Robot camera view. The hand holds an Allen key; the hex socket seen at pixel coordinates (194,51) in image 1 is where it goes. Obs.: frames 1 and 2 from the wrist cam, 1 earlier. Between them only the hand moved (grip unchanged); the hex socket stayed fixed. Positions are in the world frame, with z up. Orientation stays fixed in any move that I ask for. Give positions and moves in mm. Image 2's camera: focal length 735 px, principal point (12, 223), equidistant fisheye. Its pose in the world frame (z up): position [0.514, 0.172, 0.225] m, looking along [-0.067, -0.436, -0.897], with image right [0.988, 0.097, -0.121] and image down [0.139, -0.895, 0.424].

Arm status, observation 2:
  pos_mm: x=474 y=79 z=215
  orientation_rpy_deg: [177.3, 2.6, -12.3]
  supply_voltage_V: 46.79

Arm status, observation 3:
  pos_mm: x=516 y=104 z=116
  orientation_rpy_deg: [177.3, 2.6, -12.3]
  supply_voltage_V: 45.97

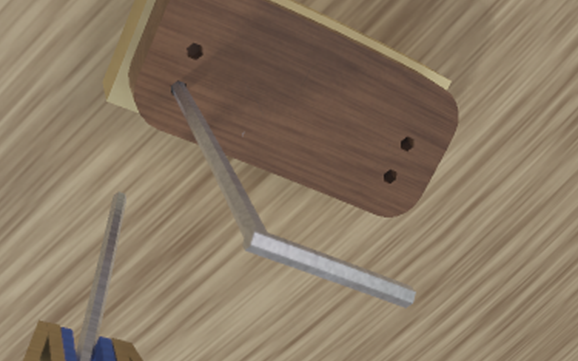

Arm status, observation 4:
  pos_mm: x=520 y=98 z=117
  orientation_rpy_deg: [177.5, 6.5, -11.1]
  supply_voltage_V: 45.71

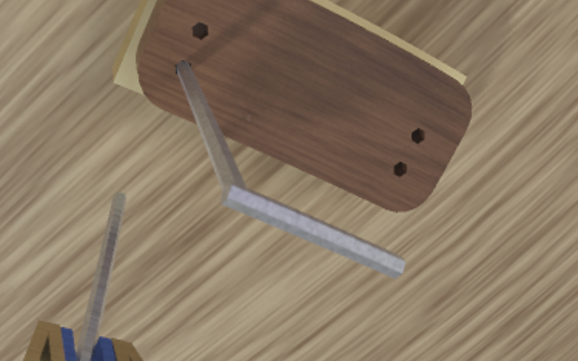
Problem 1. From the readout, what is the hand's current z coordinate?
117
